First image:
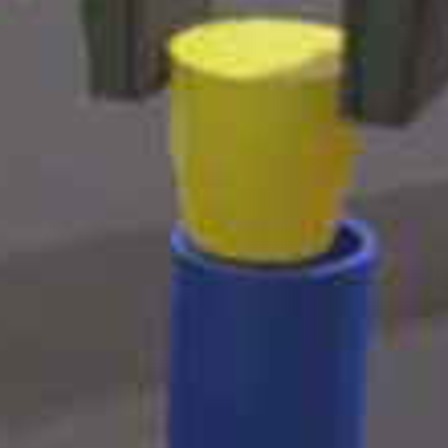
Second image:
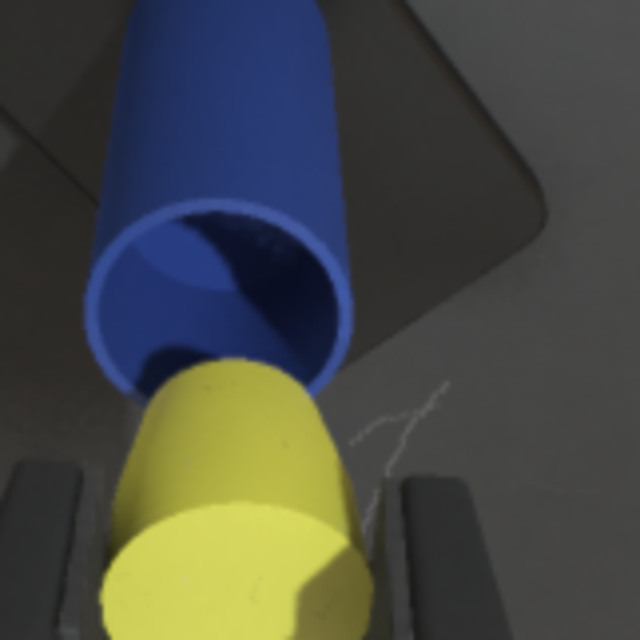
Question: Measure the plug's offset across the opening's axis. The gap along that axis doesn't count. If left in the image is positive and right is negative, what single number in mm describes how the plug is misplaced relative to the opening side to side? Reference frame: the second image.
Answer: -1.5 mm
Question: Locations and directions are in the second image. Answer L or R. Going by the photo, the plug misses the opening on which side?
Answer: R
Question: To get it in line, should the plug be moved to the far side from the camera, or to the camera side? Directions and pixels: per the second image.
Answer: To the camera side, 10.3 mm.
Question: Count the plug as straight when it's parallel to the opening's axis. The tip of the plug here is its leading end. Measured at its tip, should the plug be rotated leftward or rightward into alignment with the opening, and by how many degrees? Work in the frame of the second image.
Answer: Rightward, 2°
